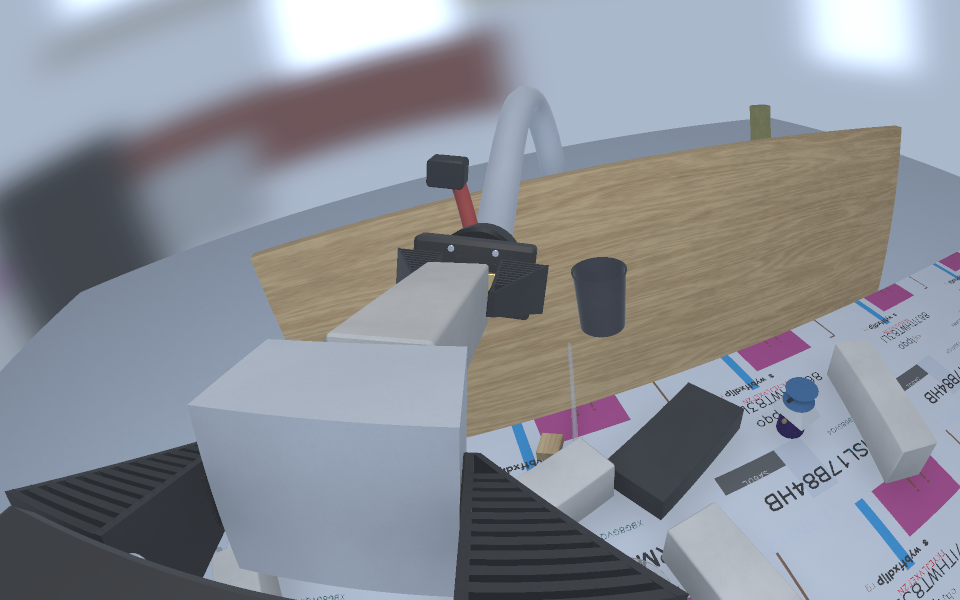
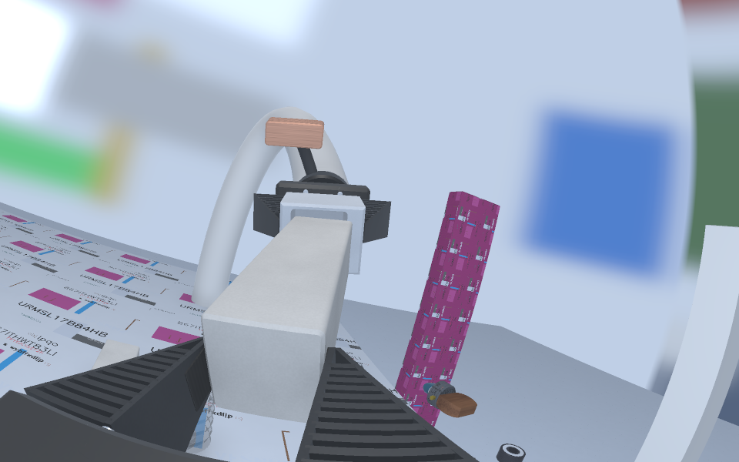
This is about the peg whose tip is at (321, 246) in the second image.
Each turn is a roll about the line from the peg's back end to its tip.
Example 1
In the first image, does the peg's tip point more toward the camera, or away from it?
Toward

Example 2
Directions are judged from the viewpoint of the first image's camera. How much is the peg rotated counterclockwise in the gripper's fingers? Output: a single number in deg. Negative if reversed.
4.5

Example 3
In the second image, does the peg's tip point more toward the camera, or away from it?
Away

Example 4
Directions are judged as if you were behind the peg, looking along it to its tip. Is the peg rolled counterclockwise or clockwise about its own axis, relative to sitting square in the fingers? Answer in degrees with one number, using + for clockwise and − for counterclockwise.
4.5

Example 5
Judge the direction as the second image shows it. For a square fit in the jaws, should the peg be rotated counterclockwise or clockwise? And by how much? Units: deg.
Counterclockwise, 4.5°
